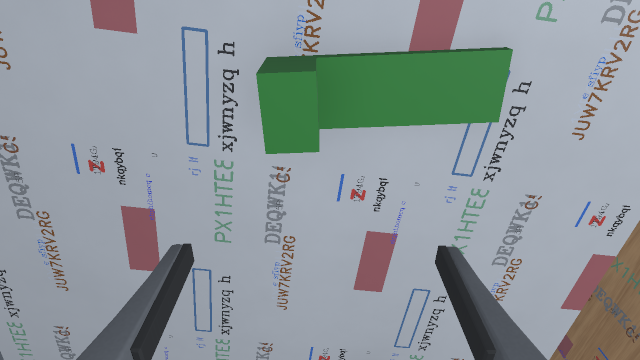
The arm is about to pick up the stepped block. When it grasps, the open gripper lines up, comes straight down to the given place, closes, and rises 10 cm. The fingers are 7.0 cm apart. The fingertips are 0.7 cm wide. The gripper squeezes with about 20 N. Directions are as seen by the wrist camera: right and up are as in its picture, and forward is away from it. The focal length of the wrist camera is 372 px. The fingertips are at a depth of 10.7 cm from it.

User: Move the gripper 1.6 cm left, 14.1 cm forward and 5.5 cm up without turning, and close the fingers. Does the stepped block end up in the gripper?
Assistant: Yes

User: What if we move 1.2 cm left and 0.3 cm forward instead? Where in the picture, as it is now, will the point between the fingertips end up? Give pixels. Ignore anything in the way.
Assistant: (273, 250)

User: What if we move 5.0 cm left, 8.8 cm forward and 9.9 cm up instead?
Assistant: (222, 30)

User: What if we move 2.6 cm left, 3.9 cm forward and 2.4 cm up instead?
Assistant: (251, 172)
